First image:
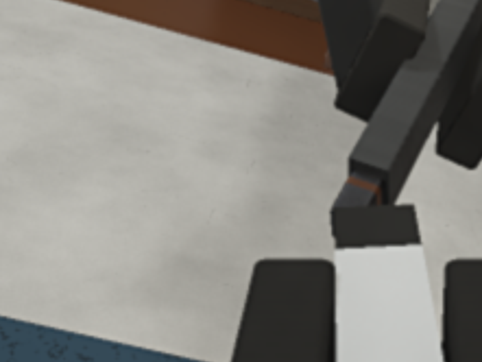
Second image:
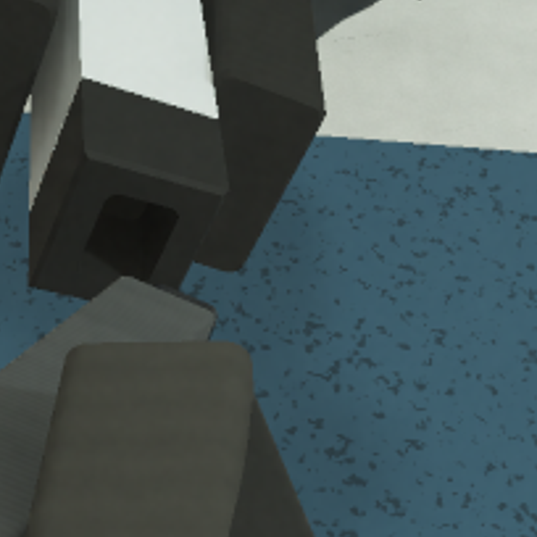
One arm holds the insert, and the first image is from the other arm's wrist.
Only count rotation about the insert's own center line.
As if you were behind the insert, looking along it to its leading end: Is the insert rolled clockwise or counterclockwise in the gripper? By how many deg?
23 degrees clockwise
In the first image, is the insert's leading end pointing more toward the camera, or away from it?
Toward
